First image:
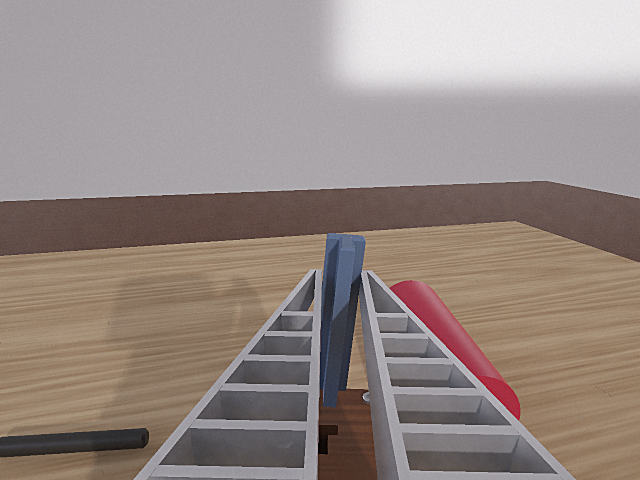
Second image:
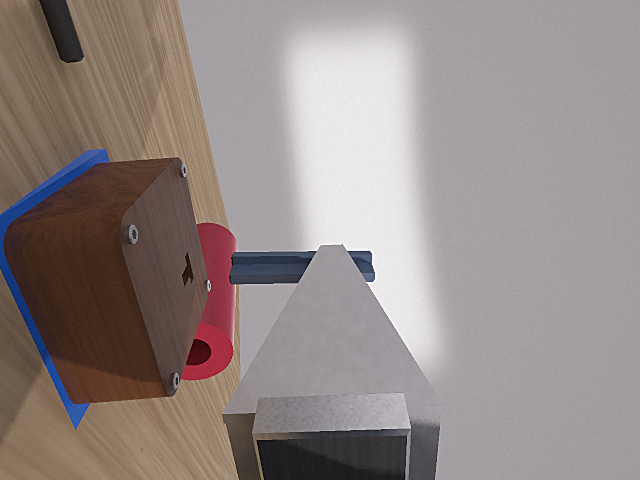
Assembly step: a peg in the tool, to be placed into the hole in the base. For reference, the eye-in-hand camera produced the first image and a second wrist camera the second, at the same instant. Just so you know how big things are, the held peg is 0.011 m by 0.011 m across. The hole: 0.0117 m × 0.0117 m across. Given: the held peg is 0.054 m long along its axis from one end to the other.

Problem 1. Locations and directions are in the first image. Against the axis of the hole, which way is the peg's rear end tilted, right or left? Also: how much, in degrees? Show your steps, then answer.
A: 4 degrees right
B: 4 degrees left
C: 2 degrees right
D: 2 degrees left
Leading end at [329, 396]
50 mm back along its center line: [345, 253]
If it were straight, that would be at [332, 253]
The difference has a component of 13.2 px right
At about 3.6 px/mm, that's 13.2 / 3.6 = 3.7 mm
Its rear end leans asin(3.7 / 50) = 4° that way, so its leading end points left
Final answer: A
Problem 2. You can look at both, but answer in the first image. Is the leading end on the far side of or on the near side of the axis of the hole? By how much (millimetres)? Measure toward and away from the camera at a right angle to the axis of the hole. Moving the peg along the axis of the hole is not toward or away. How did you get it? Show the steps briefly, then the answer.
The first image: leading end at [329, 396], hole at [320, 438]
The second image: leading end at [231, 271], hole at [187, 272]
Let g be the gap along the axis, d the offset away from the first image's camera, and s the offset to the right in the first image
s ≈ 2.5 mm
In the first image it looks 12.4 mm out along the axis: 0.68 g + 0.73 d - 0.01 s = 12.4
In the second image it looks 15.8 mm out along the axis: 0.96 g + 0.25 d + 0.15 s = 15.8
Solving: g = 15.4 mm, d = 2.7 mm
Final answer: 2.7 mm to the far side
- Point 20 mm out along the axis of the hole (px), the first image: [321, 390]
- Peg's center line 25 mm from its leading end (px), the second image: [297, 270]
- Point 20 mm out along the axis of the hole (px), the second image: [241, 268]
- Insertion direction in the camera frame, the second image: [-1.00, 0.08, -0.01]
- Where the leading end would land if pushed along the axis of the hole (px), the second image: [190, 275]
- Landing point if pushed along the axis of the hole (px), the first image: [328, 432]
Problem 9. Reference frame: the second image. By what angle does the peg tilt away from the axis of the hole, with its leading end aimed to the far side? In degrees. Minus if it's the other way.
-2
